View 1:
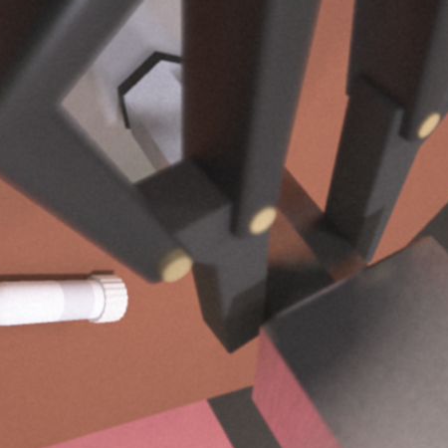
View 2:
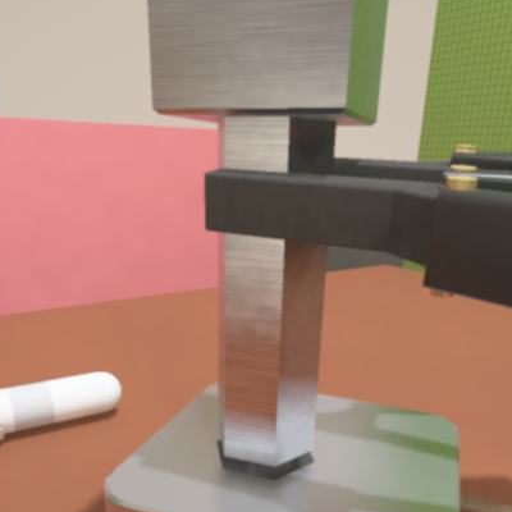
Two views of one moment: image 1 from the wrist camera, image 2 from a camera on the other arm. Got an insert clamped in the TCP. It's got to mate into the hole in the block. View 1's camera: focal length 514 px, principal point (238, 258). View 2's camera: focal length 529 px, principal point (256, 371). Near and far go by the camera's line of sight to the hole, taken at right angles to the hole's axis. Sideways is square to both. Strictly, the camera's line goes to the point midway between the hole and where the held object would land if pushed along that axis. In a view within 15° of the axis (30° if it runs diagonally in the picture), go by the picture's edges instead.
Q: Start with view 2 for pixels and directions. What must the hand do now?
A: It's lined up and straight, so push it straight in.

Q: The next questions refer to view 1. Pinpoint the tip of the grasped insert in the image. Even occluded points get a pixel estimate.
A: (165, 100)

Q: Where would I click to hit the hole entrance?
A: (161, 94)

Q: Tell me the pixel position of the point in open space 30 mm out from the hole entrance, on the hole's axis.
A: (209, 158)

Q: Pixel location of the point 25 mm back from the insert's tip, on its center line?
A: (205, 154)

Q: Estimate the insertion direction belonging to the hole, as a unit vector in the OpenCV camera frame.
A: [-0.50, -0.73, 0.46]

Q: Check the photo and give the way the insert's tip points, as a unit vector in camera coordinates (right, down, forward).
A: [-0.50, -0.73, 0.46]

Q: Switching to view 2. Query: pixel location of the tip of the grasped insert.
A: (264, 442)

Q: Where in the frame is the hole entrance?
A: (264, 451)

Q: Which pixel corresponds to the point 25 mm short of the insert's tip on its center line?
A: (267, 360)

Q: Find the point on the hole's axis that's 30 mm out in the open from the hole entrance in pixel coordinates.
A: (267, 353)

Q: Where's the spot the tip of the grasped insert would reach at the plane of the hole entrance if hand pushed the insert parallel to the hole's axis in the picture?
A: (264, 450)

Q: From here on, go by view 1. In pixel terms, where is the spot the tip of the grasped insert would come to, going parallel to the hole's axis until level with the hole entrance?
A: (161, 95)
